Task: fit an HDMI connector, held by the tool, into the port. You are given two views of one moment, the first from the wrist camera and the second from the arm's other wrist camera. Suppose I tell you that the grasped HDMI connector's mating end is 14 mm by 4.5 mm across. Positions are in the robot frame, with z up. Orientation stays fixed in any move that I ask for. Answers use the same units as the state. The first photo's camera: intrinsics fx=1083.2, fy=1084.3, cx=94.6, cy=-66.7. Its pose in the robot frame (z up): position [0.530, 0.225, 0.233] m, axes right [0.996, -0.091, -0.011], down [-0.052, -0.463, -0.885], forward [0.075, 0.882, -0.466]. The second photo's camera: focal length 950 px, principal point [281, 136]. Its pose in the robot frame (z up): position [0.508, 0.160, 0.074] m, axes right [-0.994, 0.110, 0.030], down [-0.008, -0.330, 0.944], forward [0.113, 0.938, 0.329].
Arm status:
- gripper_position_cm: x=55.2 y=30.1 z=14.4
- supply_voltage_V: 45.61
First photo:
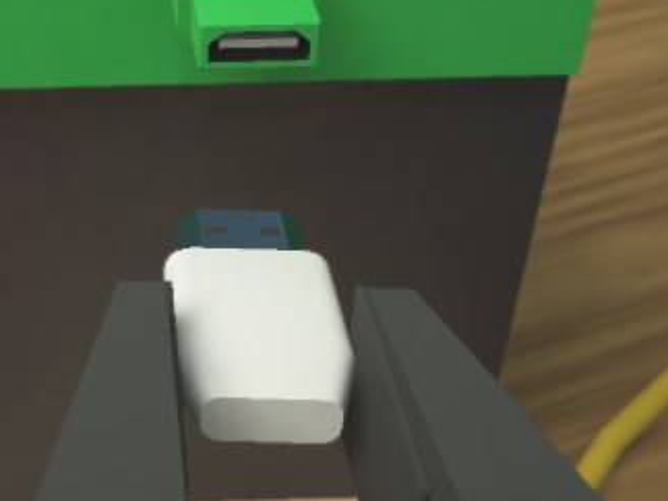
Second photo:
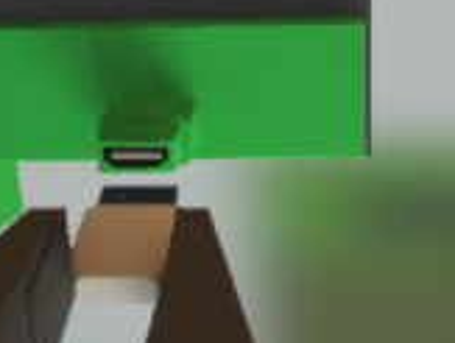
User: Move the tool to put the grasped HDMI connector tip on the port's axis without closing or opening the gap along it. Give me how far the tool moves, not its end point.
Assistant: x=0.8 y=0.0 z=0.4
